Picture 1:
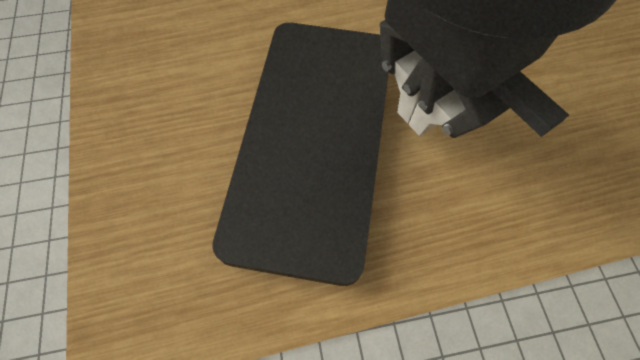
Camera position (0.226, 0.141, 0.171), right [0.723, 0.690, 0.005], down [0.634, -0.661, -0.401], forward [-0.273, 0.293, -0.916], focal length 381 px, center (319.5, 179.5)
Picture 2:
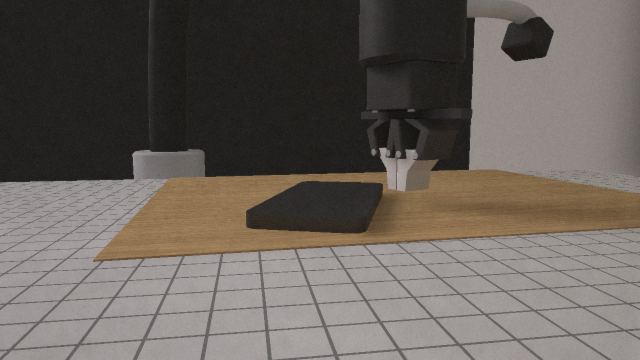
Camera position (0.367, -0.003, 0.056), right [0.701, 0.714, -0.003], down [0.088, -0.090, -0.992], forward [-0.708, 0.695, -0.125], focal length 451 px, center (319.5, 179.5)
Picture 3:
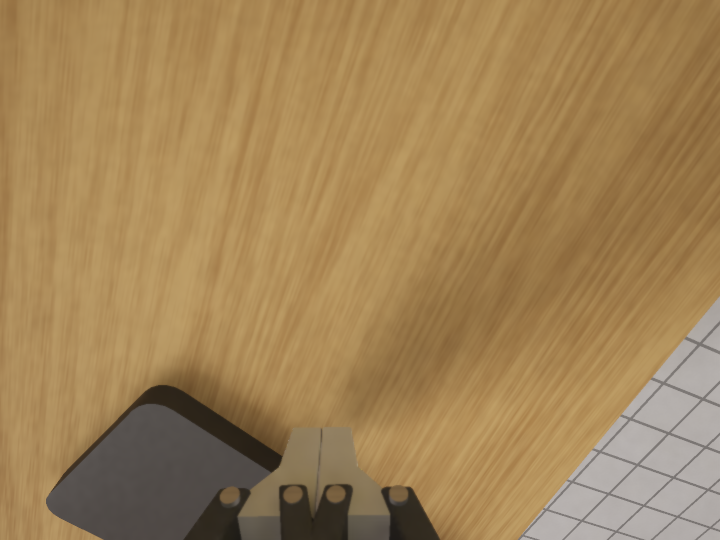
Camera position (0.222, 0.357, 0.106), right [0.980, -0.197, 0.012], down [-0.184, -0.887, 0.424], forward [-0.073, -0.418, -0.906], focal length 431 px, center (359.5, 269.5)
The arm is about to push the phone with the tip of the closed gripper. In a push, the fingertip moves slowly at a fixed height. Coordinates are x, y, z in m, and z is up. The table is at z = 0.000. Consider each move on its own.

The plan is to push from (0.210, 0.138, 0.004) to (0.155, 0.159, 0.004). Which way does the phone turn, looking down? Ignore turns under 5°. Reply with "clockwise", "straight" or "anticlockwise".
clockwise

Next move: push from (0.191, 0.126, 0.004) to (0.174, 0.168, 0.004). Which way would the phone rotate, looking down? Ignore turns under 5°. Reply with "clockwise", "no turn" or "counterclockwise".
no turn

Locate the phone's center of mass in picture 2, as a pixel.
(326, 201)

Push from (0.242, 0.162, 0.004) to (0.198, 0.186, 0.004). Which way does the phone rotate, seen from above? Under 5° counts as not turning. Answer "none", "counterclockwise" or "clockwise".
none

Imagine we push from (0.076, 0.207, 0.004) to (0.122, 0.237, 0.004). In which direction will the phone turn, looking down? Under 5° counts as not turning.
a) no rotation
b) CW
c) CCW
b

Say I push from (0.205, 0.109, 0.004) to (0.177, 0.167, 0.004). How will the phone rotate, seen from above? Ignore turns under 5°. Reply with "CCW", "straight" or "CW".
straight
